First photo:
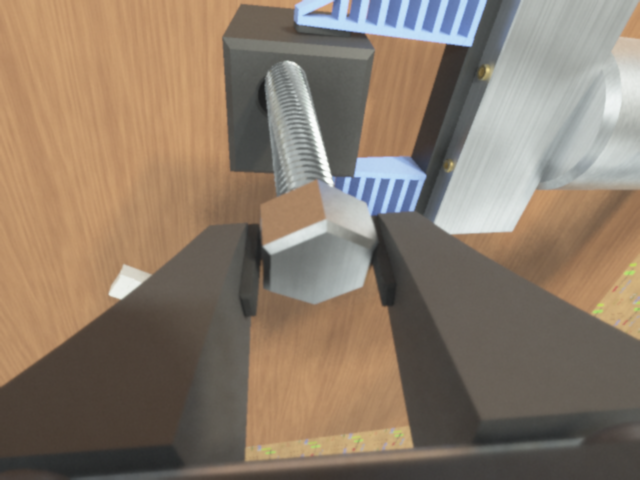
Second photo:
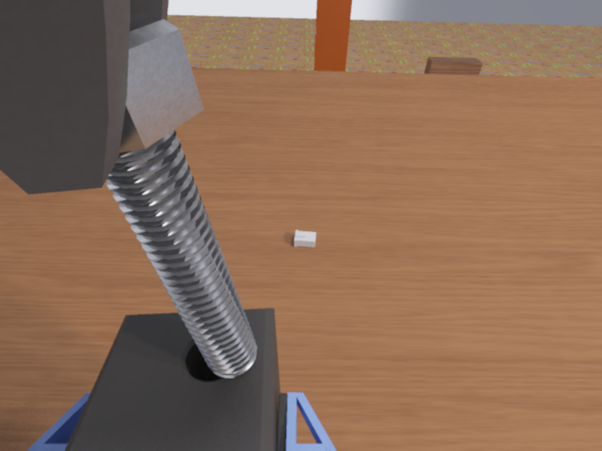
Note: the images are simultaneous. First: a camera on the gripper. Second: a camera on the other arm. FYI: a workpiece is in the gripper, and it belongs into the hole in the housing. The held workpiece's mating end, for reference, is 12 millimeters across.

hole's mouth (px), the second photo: x=212, y=354

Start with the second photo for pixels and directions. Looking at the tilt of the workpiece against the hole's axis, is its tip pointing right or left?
right

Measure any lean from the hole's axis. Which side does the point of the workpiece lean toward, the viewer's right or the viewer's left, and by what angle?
The viewer's right, 8°
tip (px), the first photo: x=285, y=80

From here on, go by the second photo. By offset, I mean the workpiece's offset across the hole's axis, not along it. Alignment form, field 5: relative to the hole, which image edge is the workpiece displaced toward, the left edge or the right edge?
Right edge

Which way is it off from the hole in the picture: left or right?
Right

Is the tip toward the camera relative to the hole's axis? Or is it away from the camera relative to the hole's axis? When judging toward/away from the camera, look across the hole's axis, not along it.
toward

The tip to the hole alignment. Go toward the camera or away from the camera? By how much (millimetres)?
away, 2.9 mm
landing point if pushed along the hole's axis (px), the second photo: x=234, y=358
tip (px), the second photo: x=233, y=355
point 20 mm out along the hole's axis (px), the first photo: x=278, y=125
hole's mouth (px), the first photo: x=280, y=97

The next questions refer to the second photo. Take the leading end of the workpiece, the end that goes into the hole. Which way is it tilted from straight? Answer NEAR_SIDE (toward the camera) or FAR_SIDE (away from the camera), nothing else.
FAR_SIDE

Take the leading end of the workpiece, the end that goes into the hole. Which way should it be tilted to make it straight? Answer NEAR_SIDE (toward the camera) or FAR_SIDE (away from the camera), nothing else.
NEAR_SIDE
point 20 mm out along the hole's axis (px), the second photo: x=198, y=295
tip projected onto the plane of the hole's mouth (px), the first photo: x=285, y=79
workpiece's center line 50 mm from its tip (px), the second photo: x=152, y=180
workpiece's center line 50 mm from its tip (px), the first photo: x=305, y=193
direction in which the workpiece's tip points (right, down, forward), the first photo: [-0.14, -0.72, 0.68]
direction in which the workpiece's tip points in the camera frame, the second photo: [0.13, 0.76, 0.64]
